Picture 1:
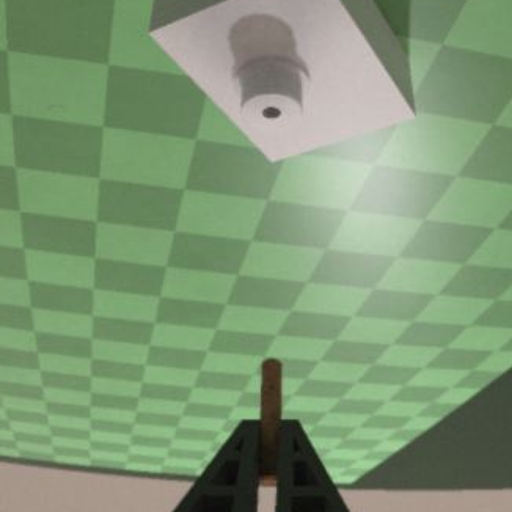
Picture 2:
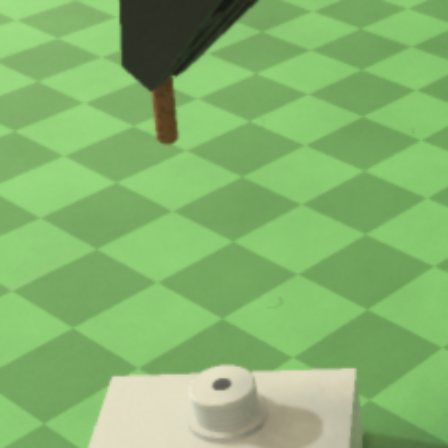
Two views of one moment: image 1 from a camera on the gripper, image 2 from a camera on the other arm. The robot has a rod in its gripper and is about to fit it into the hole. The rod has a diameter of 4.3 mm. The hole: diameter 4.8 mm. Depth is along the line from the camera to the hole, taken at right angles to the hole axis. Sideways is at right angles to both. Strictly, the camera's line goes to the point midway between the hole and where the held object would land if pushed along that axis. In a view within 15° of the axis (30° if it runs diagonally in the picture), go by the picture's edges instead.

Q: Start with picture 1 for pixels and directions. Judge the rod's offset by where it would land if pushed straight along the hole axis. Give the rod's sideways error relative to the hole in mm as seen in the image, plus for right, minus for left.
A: +0.7 mm
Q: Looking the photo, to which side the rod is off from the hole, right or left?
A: Right
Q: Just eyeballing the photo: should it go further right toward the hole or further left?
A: It should go further left.
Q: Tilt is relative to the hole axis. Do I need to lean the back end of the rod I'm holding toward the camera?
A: No.
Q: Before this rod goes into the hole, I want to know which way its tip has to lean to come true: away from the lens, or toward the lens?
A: Toward the lens
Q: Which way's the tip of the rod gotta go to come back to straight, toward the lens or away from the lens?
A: Toward
